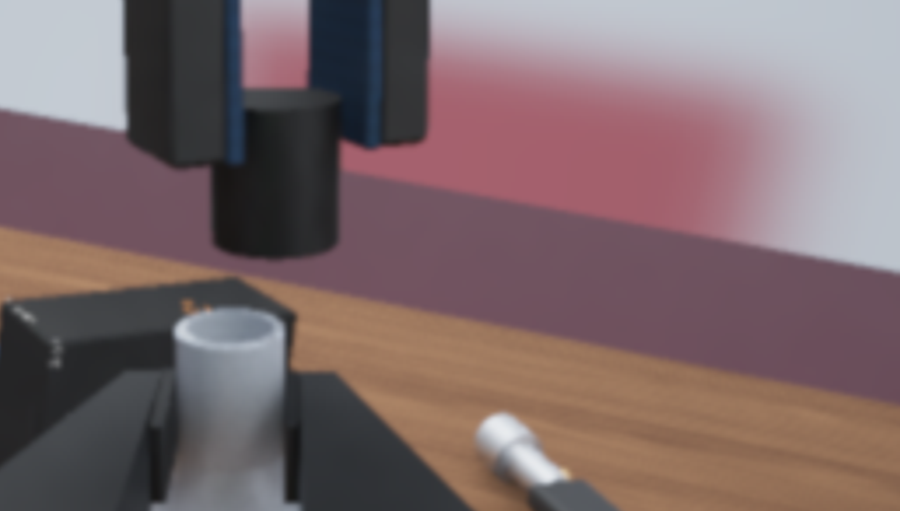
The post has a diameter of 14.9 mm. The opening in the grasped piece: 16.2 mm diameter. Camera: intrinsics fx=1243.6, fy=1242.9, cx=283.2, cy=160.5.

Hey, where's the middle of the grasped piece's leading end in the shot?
[275, 241]
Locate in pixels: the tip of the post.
[230, 327]
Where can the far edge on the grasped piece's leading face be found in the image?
[274, 223]
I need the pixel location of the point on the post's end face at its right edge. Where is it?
[284, 326]
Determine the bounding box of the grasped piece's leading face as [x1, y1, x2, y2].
[211, 224, 339, 260]
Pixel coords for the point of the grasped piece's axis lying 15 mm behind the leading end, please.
[275, 141]
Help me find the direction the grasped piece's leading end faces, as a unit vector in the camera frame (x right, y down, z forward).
[0.00, 0.97, 0.22]
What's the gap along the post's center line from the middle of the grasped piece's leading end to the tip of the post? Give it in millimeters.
8 mm
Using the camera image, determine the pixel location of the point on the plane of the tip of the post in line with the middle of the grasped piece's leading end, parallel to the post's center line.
[275, 294]
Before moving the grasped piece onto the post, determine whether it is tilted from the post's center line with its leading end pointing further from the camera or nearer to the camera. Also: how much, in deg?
0°
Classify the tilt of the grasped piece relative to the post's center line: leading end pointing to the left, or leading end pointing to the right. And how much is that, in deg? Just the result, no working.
0°
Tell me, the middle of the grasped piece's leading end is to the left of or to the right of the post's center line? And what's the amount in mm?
right, 7 mm
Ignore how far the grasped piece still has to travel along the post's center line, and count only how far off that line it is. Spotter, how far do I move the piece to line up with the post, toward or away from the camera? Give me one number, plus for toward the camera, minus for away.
+14 mm
